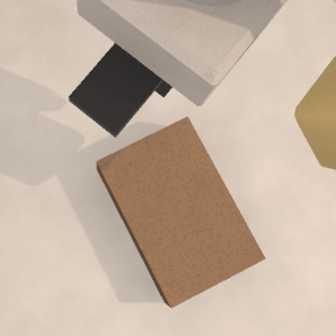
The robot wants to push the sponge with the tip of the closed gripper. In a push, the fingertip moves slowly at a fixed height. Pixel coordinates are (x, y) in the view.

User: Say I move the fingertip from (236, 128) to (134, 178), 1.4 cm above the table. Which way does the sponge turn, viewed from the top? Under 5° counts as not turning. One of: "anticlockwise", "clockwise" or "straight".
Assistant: anticlockwise
